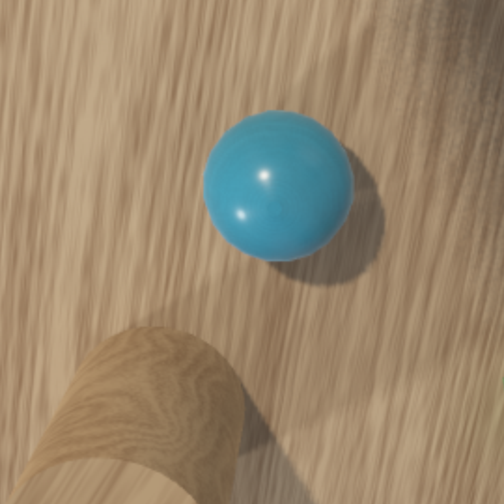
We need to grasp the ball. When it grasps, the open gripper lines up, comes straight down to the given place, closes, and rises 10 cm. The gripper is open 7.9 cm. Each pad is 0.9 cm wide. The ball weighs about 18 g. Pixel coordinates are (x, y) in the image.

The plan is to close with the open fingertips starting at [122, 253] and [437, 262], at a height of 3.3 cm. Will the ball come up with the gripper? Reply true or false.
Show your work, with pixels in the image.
Way in: clear.
The fingers overlap it by 0.3 cm from their tips.
They meet a corner or a slope.
That's too steep for friction to hold.
Answer: false
